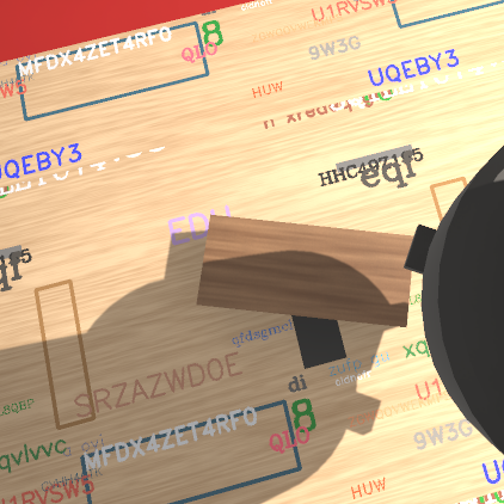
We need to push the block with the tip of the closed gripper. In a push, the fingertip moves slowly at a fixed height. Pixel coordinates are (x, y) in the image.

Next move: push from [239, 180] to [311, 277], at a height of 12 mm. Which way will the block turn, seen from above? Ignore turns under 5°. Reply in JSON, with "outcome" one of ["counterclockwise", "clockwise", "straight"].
{"outcome": "counterclockwise"}
